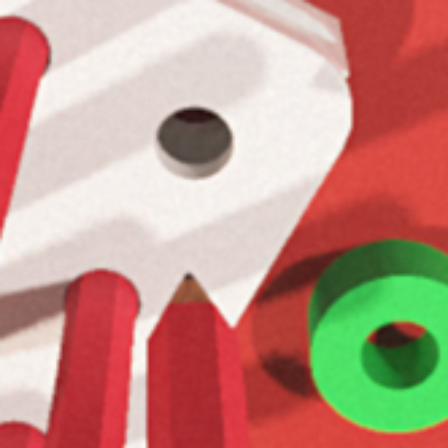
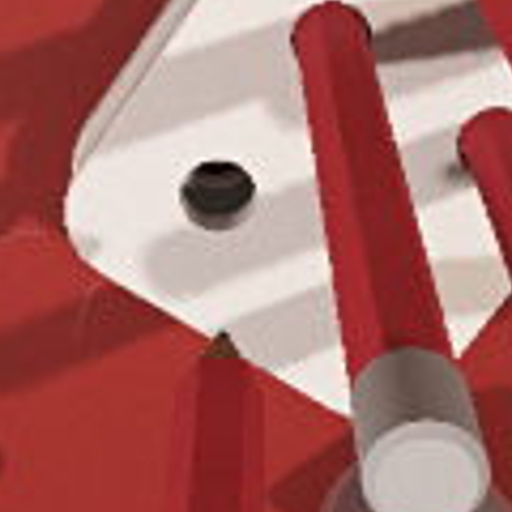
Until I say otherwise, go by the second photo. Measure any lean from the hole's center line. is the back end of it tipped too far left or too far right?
left
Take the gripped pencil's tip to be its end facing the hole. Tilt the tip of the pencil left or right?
Left
